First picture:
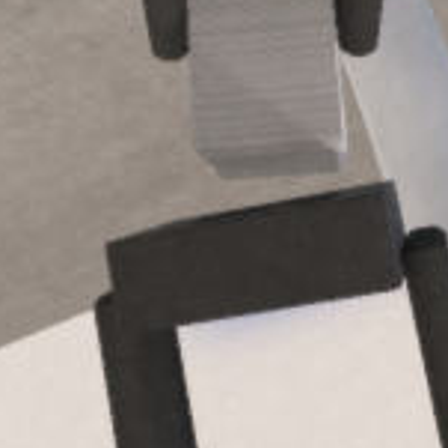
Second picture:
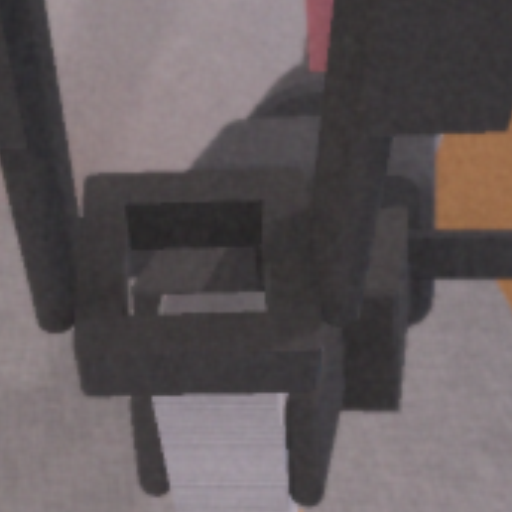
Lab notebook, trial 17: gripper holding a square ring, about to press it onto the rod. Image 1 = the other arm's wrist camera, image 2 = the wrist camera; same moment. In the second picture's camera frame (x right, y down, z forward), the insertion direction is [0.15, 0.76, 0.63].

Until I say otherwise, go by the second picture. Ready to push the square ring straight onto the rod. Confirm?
No. Swing the square ring's tail end 4° to the left and 12° away from the viewer, pivoting on its leading end. Roll it 5° clockwise, as seen from its tail end. Move the square ring 2.1 mm to the right and 0.9 mm toward the viewer. Then push it straight on.

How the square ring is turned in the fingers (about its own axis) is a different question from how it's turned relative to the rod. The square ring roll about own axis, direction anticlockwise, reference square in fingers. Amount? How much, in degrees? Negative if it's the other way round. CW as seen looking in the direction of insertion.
0
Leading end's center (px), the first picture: (262, 208)
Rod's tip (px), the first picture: (275, 165)
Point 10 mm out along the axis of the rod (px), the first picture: (280, 238)
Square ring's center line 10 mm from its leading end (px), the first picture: (276, 282)
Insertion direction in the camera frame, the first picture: [-0.05, -0.94, 0.34]
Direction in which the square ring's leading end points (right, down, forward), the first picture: [-0.19, -0.97, 0.17]
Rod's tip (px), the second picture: (214, 328)
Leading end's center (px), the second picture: (197, 300)
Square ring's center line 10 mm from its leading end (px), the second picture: (195, 260)
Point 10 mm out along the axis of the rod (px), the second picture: (207, 282)
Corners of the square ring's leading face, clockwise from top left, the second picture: (90, 220), (299, 213), (320, 393), (80, 398)
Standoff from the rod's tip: 5.8 mm
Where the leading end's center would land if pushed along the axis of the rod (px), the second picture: (201, 327)
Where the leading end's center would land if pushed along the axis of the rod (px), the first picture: (259, 166)
